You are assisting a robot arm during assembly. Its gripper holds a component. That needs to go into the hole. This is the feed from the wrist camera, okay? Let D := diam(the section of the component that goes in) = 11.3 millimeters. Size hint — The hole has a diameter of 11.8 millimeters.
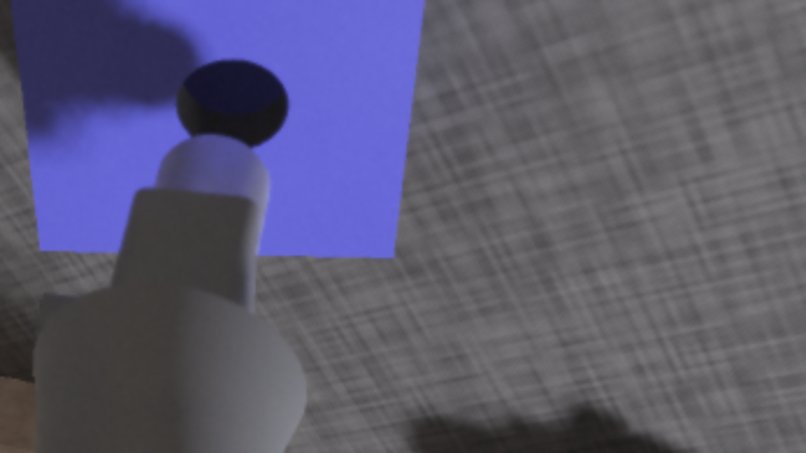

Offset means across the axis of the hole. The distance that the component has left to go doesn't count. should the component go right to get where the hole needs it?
yes
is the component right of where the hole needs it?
no
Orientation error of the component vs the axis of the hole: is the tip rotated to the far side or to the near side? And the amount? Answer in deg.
near side, 1°
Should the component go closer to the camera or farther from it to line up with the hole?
Farther
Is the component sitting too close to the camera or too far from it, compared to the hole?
Too close
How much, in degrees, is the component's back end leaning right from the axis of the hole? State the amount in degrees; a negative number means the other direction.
-6
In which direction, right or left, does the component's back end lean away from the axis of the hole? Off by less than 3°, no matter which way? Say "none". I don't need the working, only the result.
left
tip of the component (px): [214, 177]
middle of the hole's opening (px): [232, 106]
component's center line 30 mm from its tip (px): [163, 406]
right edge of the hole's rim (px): [288, 109]
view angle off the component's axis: 43°
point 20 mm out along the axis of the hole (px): [222, 239]
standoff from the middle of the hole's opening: 12.4 mm
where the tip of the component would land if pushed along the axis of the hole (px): [221, 97]
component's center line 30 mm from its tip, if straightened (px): [196, 404]
